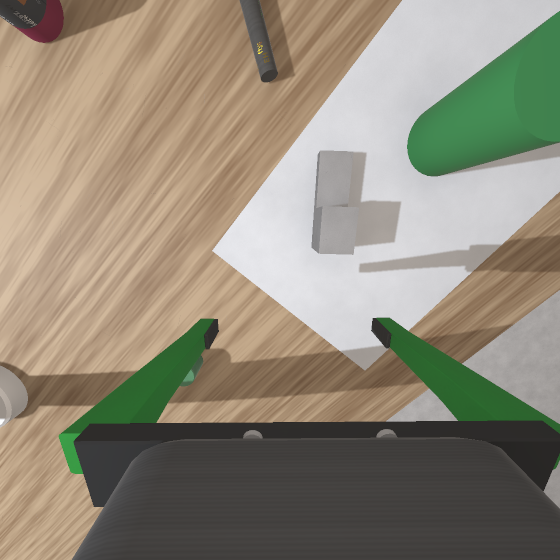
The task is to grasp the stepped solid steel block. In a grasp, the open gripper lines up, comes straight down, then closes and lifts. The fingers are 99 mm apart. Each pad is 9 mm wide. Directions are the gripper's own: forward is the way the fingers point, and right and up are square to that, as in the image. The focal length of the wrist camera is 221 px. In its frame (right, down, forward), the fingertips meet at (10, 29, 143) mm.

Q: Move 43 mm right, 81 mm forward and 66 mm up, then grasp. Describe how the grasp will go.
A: It's held firmly, and lifts cleanly.
